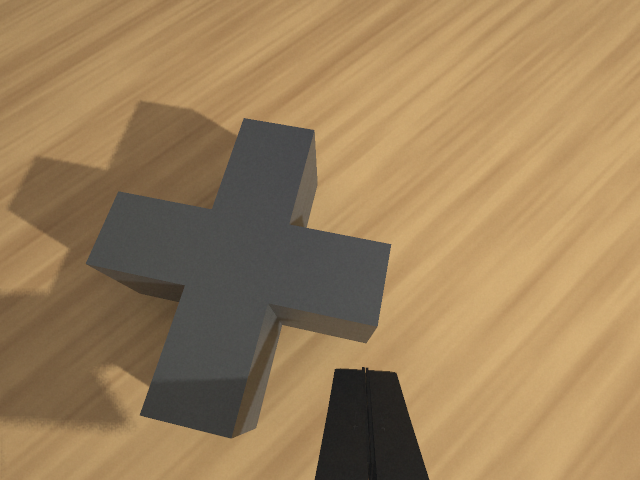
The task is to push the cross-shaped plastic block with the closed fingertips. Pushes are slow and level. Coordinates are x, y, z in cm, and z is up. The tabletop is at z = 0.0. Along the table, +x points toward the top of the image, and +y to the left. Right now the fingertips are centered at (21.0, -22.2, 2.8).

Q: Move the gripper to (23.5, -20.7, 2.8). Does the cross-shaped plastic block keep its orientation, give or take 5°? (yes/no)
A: no

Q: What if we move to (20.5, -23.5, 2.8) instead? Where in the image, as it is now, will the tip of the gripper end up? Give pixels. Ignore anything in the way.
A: (414, 402)

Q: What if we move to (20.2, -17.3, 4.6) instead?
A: (129, 418)

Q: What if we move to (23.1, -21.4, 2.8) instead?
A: (328, 300)

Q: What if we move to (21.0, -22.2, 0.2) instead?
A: (357, 383)
